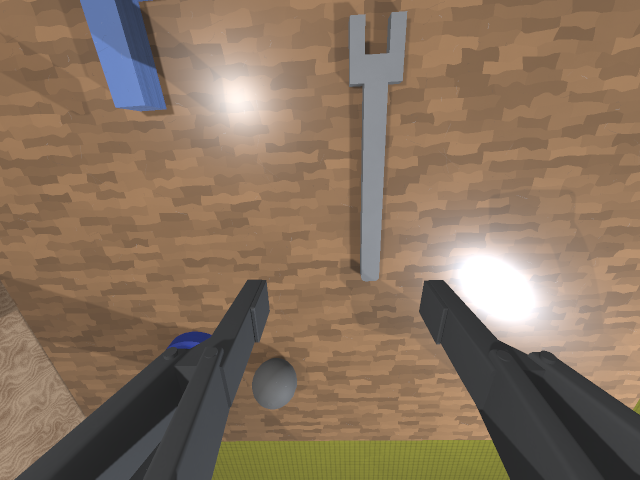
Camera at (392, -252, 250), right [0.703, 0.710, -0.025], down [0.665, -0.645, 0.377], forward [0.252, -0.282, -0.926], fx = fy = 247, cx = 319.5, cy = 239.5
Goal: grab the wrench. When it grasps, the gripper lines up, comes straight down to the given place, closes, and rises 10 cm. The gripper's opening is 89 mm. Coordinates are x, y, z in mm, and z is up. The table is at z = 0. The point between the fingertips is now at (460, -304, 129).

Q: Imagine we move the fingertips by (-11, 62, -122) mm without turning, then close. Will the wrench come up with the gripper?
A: Yes

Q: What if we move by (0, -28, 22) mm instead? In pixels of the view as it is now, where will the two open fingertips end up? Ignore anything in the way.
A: (225, 350) and (392, 352)

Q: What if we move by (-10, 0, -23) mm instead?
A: (264, 266) and (399, 266)

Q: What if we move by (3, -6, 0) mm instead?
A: (265, 304) and (415, 305)

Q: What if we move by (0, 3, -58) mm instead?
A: (286, 251) and (398, 250)

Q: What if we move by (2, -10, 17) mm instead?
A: (252, 327) and (418, 328)

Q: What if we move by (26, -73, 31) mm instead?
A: (209, 427) and (362, 430)

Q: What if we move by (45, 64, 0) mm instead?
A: (403, 277) and (566, 277)

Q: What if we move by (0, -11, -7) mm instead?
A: (260, 298) and (402, 299)
